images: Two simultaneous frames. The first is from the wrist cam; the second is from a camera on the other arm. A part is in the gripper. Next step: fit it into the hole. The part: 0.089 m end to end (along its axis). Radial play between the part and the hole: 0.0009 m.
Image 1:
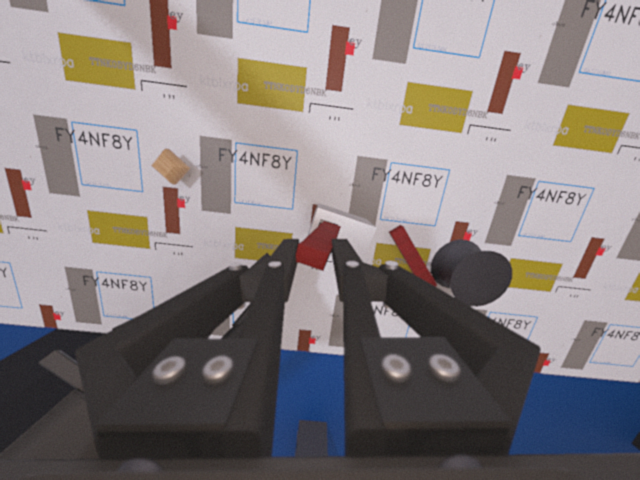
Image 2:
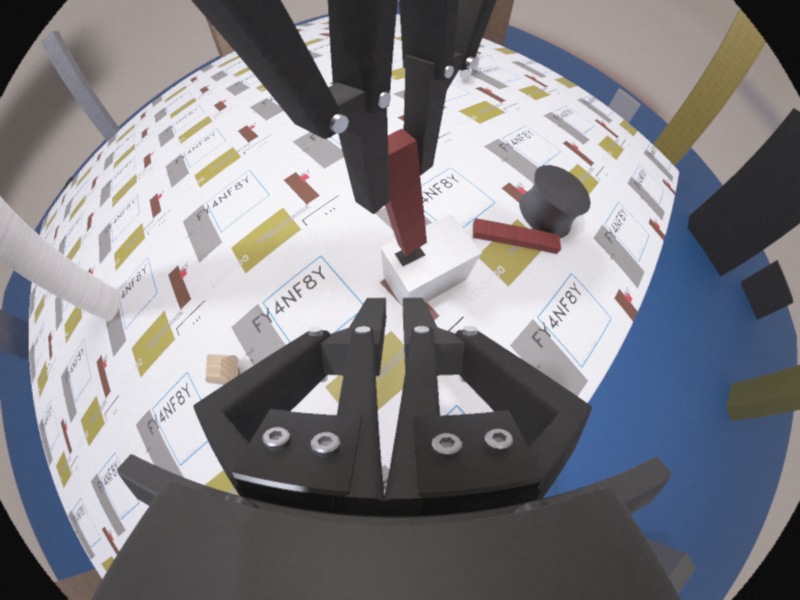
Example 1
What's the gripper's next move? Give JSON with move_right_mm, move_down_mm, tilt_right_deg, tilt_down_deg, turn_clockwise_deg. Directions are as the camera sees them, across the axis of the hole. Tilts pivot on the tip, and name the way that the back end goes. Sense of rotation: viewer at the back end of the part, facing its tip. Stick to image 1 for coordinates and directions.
{"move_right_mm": -2.8, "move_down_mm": 0.9, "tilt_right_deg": 10, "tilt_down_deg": 2, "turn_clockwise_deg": 2}
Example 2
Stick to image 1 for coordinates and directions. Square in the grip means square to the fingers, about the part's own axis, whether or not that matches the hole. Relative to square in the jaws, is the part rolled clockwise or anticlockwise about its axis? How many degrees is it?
17° clockwise
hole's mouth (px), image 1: (327, 227)
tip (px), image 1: (331, 228)
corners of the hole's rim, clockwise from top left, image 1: (320, 218), (338, 224), (334, 235), (316, 230)
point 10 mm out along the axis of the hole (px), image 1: (328, 229)
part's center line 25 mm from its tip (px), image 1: (327, 233)
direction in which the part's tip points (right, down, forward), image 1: [0.16, -0.22, 0.96]
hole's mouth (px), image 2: (410, 254)
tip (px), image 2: (412, 244)
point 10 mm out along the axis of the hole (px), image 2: (410, 246)
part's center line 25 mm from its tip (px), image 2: (408, 225)
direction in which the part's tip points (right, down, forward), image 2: [0.13, 0.24, 0.96]
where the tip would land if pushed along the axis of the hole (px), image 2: (411, 250)
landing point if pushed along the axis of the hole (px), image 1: (330, 226)
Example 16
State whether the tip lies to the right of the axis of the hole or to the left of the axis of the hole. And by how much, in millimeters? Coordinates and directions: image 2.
0.9 mm right
